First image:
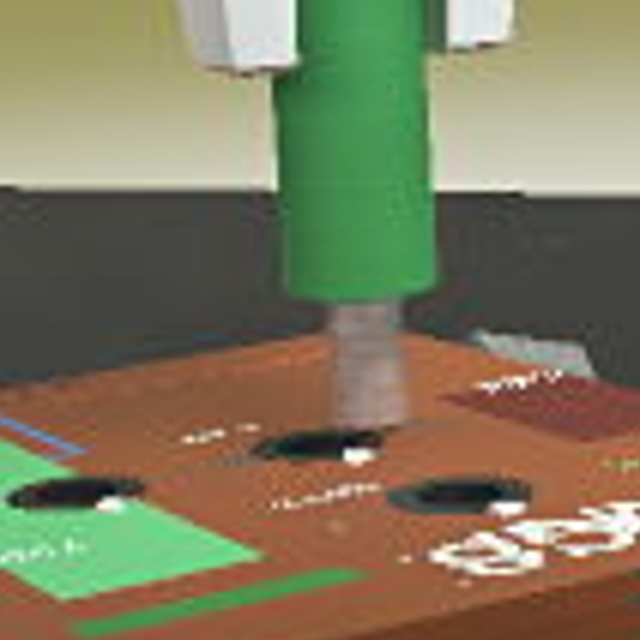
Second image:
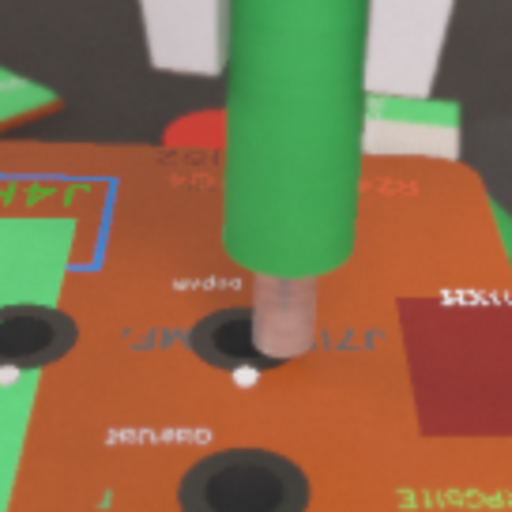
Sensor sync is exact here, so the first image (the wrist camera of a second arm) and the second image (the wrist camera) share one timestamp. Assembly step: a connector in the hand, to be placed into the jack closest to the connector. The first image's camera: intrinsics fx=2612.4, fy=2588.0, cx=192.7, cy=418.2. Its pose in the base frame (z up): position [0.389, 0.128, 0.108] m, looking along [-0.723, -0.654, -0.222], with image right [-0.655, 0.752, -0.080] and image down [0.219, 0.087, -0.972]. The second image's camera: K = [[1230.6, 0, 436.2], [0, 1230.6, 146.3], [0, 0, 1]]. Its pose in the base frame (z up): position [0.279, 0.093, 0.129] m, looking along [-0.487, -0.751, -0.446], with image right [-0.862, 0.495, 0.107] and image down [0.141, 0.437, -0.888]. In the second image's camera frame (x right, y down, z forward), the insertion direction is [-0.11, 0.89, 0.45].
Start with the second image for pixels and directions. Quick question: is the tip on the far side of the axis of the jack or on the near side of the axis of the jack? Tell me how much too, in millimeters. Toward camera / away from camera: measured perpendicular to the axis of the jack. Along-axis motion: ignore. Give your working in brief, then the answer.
The second image: tip at [282, 345], jack at [245, 338]
The first image: tip at [371, 429], jack at [317, 445]
Let g be the gap along the axis, d the offset away from the second image's camera, and s the offset to the right in the second image
s ≈ 3.4 mm
In the second image it looks -0.5 mm out along the axis: 0.81 g + 0.59 d - 0.01 s = -0.5
In the first image it looks 0.9 mm out along the axis: 0.97 g + 0.21 d + 0.1 s = 0.9
Solving: g = 1.1 mm, d = -2.3 mm
=> 2.3 mm to the near side
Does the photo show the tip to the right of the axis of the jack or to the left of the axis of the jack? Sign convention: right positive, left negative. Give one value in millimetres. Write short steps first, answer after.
Tip at [282, 345], jack at [245, 338]
Gap along the axis ≈ 1.1 mm
Pushed straight in, it lands at [282, 355]
Its miss has a component of 37.3 px right
Scale that way ≈ 11.14 px/mm
Offset = 37.3 / 11.14 = 3.3 mm
=> 3.3
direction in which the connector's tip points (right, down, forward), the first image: [0.08, 0.97, 0.23]
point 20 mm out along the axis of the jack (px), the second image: [254, 143]
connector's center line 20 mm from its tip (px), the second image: [294, 148]
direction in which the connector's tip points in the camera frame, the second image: [-0.11, 0.88, 0.46]
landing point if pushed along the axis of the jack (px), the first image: [371, 443]
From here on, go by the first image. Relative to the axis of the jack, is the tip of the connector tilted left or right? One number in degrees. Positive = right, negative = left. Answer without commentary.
0
